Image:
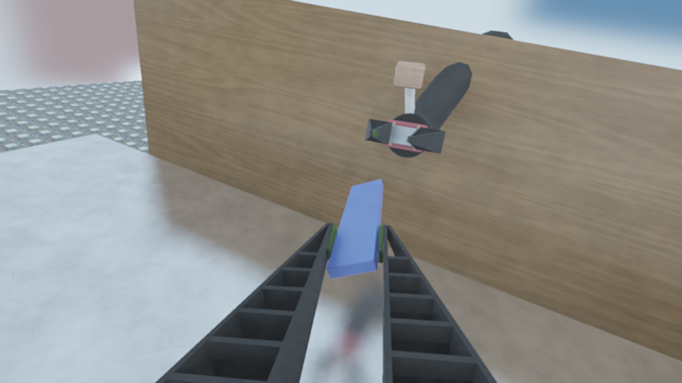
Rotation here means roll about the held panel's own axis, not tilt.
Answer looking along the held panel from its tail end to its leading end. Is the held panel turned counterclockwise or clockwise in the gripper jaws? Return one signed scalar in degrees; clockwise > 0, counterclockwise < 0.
-17

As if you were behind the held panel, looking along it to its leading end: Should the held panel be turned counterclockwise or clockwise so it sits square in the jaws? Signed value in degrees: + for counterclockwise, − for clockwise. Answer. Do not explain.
-17
